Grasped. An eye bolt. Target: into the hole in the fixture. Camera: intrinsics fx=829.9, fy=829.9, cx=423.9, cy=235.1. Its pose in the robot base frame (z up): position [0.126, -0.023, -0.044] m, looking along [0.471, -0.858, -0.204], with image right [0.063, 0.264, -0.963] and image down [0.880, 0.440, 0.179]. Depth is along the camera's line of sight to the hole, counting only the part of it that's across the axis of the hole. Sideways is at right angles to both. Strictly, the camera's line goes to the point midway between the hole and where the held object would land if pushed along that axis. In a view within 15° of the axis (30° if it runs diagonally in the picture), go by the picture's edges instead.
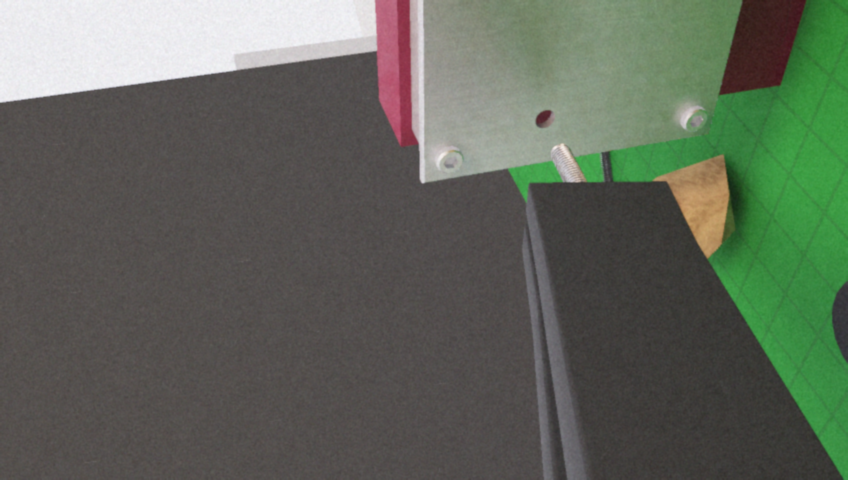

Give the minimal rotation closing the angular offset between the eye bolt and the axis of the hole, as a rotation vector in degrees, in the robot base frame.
[-7, 1, -1]
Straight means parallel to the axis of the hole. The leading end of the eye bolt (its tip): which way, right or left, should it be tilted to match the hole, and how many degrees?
Left, 5°
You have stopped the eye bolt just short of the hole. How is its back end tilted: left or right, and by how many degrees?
Left, 5°
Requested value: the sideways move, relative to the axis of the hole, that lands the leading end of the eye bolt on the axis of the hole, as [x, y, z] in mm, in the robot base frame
[-0.2, 0.0, -1.6]
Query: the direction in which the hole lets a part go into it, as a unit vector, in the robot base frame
[-0.21, -0.98, 0.00]
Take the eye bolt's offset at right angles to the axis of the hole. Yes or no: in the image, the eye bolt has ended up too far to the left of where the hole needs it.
Yes
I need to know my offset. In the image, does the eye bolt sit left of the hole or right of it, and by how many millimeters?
Left of it, 1 mm
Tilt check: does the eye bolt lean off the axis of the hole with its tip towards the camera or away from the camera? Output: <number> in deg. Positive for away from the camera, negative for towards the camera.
5
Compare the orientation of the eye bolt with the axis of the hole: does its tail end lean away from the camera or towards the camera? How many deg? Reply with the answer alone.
Towards, 5°
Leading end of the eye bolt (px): (560, 152)
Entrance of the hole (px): (545, 119)
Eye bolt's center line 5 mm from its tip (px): (567, 166)
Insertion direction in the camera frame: [-0.27, -0.62, 0.74]
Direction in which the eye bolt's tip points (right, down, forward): [-0.15, -0.62, 0.77]
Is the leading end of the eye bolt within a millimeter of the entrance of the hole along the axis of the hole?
No
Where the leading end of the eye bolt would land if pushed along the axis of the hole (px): (537, 121)
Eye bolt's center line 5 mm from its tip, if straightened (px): (570, 166)
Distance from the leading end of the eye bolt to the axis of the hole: 2 mm
